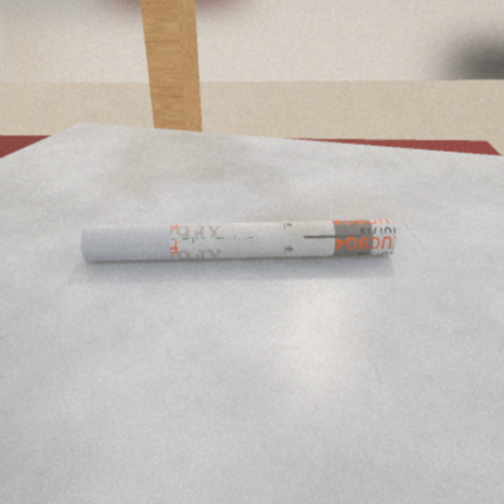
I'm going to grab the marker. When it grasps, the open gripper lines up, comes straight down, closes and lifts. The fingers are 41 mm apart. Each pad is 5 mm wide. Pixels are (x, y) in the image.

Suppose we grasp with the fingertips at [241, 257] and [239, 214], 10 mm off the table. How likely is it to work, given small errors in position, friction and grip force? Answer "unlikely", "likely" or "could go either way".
could go either way
